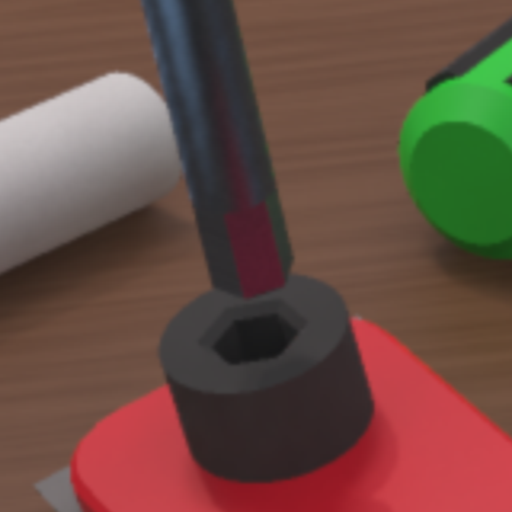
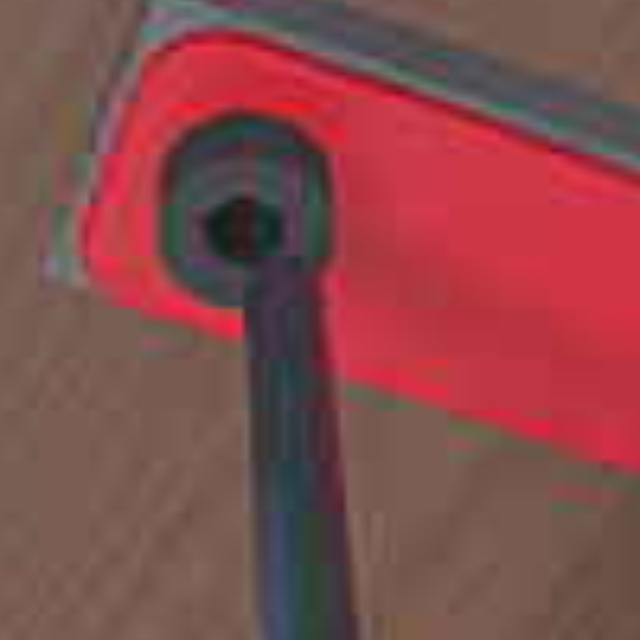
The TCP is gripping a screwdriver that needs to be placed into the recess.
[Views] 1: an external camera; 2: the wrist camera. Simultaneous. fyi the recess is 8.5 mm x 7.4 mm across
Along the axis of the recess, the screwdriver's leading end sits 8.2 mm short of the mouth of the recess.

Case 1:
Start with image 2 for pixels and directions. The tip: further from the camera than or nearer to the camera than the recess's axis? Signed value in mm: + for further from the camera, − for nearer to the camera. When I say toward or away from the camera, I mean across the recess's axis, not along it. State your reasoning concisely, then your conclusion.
Image 2: tip at [282, 285], recess at [245, 235]
Image 1: tip at [254, 277], recess at [252, 332]
Let g be the gap along the axis, d the offset away from image 2's camera, and s the offset to the right in image 2
s ≈ 3.7 mm
In image 2 it looks 5.0 mm out along the axis: 0.5 g + 0.86 d - 0.01 s = 5.0
In image 1 it looks 4.7 mm out along the axis: 0.82 g - 0.37 d - 0.44 s = 4.7
Solving: g = 8.2 mm, d = 1.1 mm
Answer: 1.1
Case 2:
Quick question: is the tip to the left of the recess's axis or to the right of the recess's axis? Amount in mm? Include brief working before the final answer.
Tip at [282, 285], recess at [245, 235]
Gap along the axis ≈ 8.2 mm
Pushed straight in, it lands at [282, 243]
Its miss has a component of 37.0 px to the right
Scale that way ≈ 9.92 px/mm
Offset = 37.0 / 9.92 = 3.7 mm
Answer: 3.7 mm right
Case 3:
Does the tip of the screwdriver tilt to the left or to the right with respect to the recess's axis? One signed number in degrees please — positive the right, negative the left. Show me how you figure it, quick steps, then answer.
Tip at [282, 285]
50 mm back along its center line: [305, 581]
If it were straight, that would be at [286, 598]
The difference has a component of 18.5 px to the right
At about 12.1 px/mm, that's 18.5 / 12.1 = 1.5 mm
Its back end leans asin(1.5 / 50) = 2° that way, so its tip points to the left
Answer: -2
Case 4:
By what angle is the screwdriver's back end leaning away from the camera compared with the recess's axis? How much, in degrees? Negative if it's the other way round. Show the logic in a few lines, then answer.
If it were straight, the screwdriver would be seen about 31° from end-on
It's seen about 30° from end-on
Its back end leans 31 - 30 = 1° nearer to the camera, so its tip points further from the camera
Answer: -1
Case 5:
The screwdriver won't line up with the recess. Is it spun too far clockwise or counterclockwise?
It's spun 19° too far counterclockwise.
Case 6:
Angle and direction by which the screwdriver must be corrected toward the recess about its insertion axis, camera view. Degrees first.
19° clockwise
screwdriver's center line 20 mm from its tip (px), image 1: [210, 97]
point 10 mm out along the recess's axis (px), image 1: [226, 246]
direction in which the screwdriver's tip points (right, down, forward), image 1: [0.25, 0.87, 0.42]
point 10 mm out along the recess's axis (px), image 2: [244, 286]
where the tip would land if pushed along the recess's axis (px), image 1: [275, 348]
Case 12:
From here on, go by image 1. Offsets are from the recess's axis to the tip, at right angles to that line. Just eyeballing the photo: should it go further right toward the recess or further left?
It should go further left.
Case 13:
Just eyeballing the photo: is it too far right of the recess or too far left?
It's too far right.
